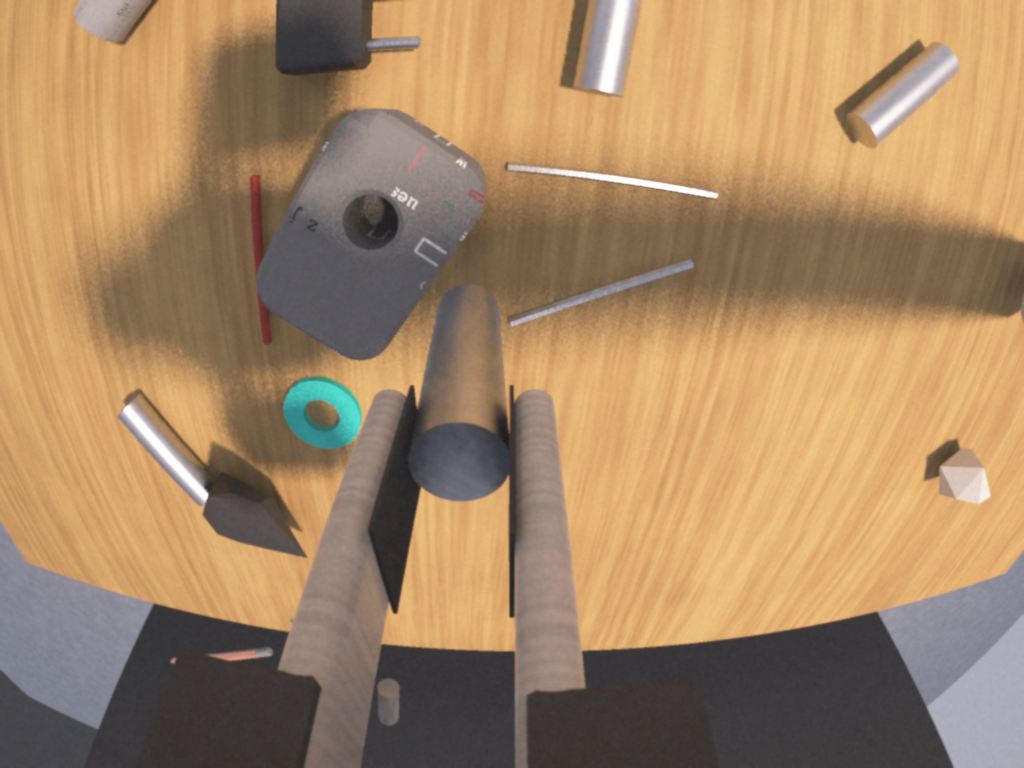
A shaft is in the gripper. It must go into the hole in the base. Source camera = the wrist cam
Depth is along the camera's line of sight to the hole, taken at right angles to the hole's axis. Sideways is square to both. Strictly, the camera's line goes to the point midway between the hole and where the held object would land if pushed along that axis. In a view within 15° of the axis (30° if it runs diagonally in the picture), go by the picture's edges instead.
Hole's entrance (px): [368, 223]
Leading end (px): [468, 313]
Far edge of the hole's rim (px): [357, 249]
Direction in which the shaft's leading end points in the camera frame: [-0.05, -0.51, 0.86]
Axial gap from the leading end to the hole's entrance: 21.6 mm
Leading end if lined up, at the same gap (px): [350, 241]
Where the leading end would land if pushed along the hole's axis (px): [471, 287]
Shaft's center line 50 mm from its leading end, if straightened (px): [456, 416]

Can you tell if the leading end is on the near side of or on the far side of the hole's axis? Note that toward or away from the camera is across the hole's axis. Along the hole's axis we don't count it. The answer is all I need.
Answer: Far side

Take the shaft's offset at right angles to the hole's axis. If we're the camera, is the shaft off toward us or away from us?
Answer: away from us

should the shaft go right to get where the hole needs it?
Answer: no
